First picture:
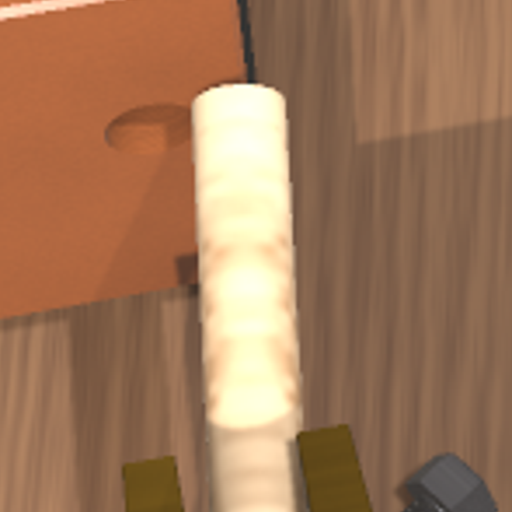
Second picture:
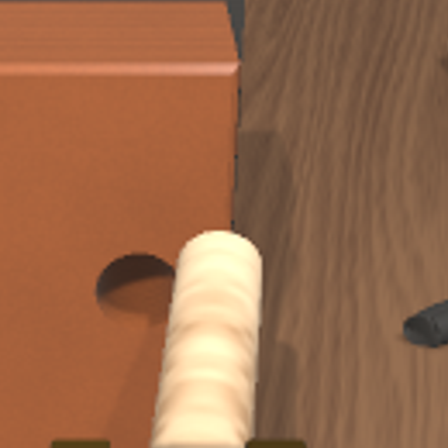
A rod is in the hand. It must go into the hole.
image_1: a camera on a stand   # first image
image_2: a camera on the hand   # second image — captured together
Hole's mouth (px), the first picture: (152, 129)
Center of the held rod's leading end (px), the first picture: (238, 105)
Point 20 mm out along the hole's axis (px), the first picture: (178, 278)
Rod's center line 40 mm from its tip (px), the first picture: (254, 429)
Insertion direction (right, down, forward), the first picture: [-0.17, -0.82, 0.55]
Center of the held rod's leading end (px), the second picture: (219, 267)
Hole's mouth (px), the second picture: (138, 291)
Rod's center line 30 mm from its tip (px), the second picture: (204, 413)
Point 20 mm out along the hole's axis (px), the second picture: (142, 373)
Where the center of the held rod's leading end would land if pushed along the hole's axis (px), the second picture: (219, 262)
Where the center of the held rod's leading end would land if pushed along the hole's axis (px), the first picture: (236, 95)
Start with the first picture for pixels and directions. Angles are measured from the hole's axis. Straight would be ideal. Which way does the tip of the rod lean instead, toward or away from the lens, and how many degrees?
Toward the lens, 5°
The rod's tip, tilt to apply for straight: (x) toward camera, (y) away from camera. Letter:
y
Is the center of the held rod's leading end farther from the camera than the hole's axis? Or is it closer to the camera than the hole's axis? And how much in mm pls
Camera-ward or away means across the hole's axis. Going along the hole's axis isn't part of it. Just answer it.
Closer, 4 mm
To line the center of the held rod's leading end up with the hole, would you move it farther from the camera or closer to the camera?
Farther
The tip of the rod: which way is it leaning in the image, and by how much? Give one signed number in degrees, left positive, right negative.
-7°
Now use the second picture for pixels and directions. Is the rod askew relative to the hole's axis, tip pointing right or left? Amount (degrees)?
Right, 8 deg
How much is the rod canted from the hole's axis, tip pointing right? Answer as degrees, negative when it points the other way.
8
